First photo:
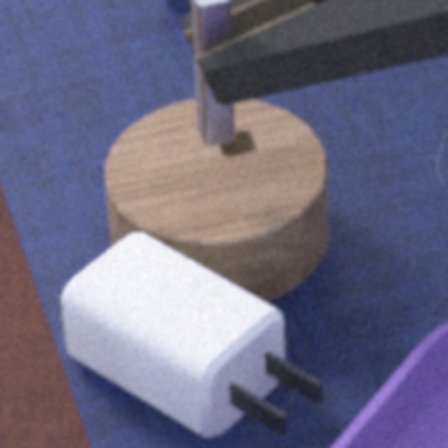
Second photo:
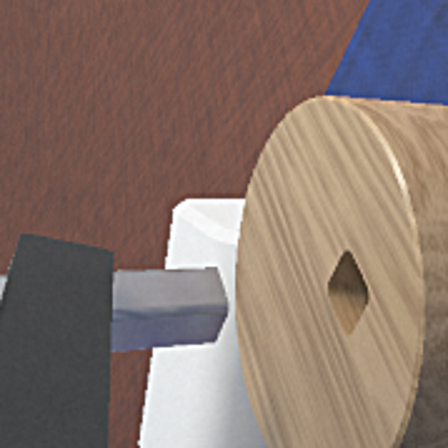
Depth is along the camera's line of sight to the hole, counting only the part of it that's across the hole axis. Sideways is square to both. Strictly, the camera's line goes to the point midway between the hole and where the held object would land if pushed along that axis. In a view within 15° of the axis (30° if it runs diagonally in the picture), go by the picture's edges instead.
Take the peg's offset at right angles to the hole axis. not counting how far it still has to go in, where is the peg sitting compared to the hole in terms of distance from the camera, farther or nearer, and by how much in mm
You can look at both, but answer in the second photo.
farther, 13.8 mm

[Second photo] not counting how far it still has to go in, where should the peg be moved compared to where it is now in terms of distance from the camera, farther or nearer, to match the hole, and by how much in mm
nearer, 13.8 mm

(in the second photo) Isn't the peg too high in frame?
No

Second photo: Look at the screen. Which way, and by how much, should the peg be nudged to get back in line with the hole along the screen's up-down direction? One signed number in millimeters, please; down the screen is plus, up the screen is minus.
-0.9 mm

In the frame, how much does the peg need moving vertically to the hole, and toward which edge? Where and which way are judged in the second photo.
0.9 mm, toward the top edge
